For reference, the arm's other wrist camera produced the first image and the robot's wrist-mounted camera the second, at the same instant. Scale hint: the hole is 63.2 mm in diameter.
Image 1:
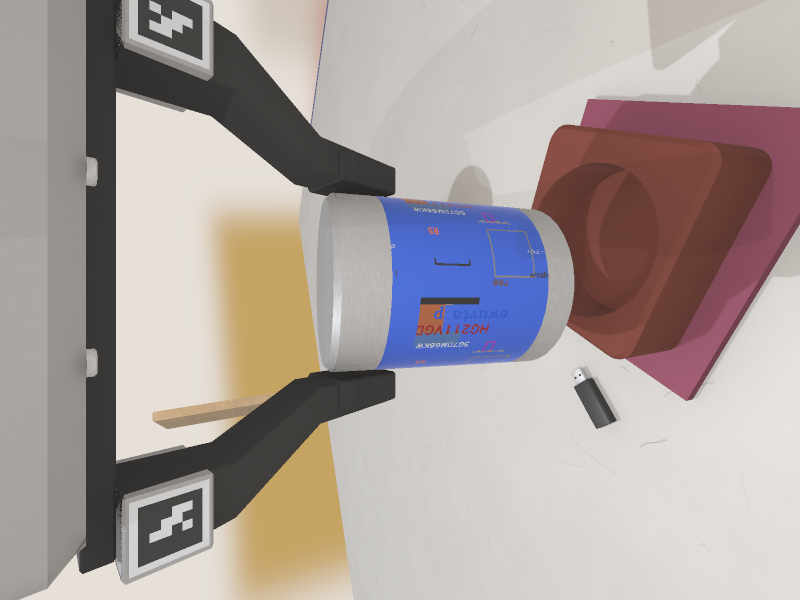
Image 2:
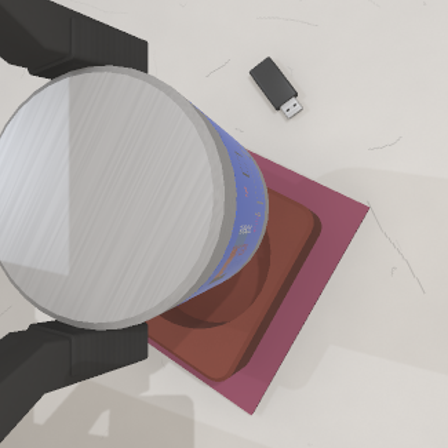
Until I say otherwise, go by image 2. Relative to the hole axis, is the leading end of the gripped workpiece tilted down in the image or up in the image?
up
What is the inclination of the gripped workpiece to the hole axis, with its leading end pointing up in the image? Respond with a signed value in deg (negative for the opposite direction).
+3
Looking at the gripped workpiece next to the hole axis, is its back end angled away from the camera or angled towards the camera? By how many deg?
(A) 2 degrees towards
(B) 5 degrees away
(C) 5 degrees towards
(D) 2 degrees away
C
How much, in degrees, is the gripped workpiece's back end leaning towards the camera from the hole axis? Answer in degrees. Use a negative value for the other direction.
+5
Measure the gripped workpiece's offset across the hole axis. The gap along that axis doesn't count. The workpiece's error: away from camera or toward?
Toward the camera.
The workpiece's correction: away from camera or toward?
Away from the camera.
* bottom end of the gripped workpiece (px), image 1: [523, 285]
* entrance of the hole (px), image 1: [582, 242]
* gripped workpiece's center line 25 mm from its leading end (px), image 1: [468, 285]
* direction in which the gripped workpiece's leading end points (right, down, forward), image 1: [0.96, 0.00, 0.30]
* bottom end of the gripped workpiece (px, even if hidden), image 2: [186, 207]
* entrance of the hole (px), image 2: [195, 253]
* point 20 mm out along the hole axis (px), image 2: [178, 252]
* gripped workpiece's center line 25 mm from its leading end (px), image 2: [166, 205]
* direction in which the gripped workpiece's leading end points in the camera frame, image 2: [0.33, 0.00, 0.94]
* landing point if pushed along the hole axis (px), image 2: [209, 214]
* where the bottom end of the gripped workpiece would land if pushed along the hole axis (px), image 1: [573, 282]
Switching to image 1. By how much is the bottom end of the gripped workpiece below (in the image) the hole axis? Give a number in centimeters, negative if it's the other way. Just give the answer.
+1.67
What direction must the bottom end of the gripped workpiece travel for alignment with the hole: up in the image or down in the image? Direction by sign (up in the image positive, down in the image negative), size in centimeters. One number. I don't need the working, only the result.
+1.67
